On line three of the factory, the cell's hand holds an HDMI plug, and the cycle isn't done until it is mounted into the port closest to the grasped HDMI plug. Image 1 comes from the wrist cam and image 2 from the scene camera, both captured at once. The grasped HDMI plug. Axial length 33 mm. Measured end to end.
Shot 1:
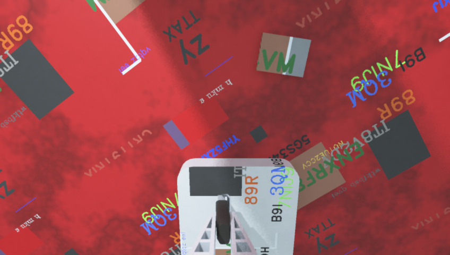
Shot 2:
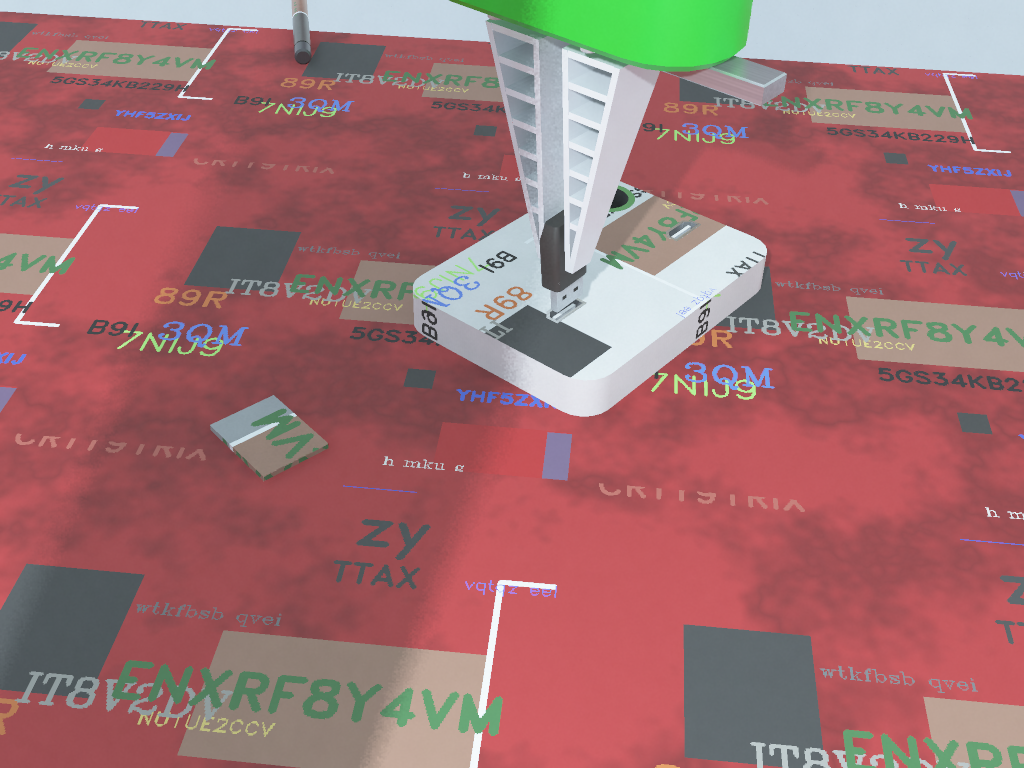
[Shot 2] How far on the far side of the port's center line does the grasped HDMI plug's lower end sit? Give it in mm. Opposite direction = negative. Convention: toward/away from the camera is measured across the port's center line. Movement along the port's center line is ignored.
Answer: -6
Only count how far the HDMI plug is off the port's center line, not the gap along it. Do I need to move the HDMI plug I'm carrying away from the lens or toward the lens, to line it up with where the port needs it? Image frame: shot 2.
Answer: I need to move it away from the lens.
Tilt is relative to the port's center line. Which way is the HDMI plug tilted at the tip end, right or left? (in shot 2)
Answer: Right
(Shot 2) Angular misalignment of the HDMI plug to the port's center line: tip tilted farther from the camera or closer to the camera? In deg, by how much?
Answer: 0 deg
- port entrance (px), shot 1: [226, 204]
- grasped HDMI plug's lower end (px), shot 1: [221, 204]
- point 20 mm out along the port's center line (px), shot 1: [226, 221]
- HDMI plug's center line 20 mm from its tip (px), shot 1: [222, 221]
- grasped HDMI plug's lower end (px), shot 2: [565, 301]
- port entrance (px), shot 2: [564, 309]
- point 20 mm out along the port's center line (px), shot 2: [567, 260]
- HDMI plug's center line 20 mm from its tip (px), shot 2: [563, 251]
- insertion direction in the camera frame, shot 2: [-0.02, 0.78, 0.62]
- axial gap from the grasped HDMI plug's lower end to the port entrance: 7 mm
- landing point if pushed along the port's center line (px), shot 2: [564, 318]
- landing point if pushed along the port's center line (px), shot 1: [221, 198]
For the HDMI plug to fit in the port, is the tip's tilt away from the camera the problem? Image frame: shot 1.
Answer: Yes
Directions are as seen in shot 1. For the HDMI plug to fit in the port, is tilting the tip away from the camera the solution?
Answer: No
